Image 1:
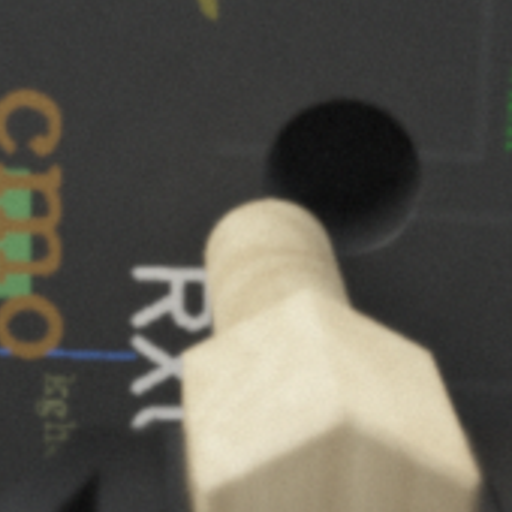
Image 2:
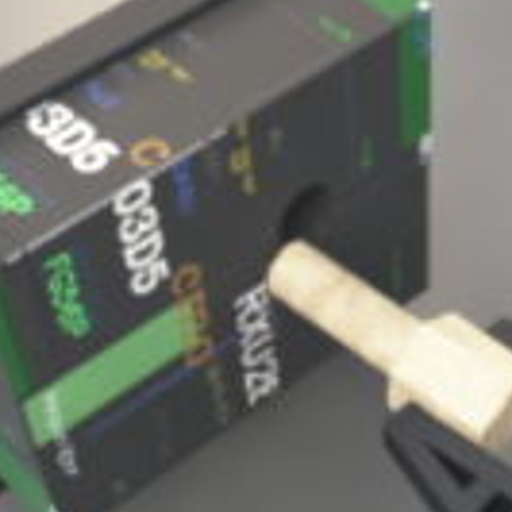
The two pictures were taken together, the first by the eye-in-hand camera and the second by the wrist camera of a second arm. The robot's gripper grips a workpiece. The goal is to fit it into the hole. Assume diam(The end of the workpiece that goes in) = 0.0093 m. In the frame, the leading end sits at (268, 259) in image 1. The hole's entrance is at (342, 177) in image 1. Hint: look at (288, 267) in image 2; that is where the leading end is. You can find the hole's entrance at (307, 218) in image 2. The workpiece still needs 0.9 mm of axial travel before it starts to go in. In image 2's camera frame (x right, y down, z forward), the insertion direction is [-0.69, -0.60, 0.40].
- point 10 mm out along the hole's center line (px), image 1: (342, 211)
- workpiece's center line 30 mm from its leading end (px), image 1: (309, 440)
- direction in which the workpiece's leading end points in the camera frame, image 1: [-0.03, -0.36, 0.93]
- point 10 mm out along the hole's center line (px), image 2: (350, 252)
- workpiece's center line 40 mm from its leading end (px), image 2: (488, 406)
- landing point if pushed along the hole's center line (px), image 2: (284, 264)
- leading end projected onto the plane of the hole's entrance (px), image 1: (268, 256)
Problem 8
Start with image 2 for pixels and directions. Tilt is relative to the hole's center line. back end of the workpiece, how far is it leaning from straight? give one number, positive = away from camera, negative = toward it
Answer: +8°
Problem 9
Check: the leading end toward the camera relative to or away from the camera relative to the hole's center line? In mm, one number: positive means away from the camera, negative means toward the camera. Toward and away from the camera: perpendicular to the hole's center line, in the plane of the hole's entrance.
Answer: 2.5
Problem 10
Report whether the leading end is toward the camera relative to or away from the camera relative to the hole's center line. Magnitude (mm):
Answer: away, 2.5 mm
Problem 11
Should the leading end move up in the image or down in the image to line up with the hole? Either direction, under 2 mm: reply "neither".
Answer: up
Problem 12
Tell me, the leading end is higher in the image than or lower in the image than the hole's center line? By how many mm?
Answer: lower, 7.7 mm
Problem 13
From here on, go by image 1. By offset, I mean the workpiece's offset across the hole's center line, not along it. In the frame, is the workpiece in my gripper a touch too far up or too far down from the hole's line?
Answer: down
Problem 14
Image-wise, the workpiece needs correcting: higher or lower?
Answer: Higher
